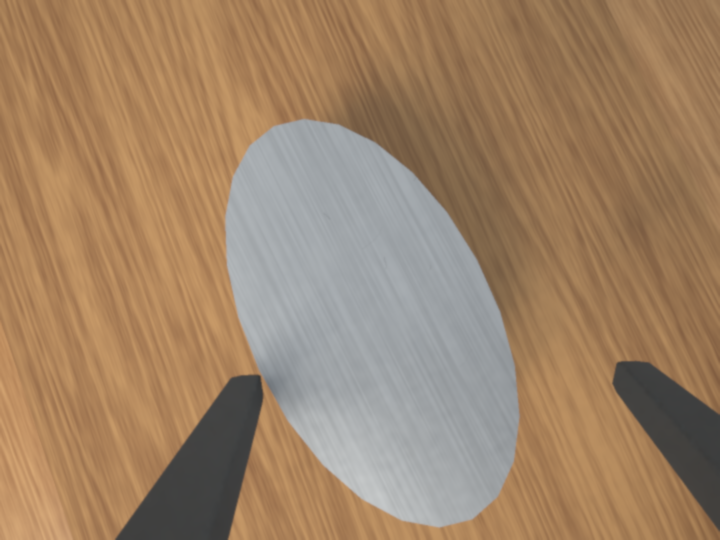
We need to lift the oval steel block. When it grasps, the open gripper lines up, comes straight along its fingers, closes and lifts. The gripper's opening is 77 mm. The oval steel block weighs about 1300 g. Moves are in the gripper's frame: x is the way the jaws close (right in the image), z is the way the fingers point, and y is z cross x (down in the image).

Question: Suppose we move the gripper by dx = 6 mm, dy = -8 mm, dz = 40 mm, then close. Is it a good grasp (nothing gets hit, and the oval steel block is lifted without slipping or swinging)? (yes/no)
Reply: no

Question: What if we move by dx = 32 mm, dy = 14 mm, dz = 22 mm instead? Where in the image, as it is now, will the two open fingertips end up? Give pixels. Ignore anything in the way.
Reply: (398, 374) and (682, 363)

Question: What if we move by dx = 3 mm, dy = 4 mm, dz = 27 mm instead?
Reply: (290, 335) and (573, 325)

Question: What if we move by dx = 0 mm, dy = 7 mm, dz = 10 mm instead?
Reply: (273, 383) and (588, 372)

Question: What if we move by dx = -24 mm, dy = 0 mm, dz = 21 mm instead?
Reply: (183, 337) and (479, 326)

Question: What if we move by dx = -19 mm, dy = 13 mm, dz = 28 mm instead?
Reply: (217, 363) and (489, 353)
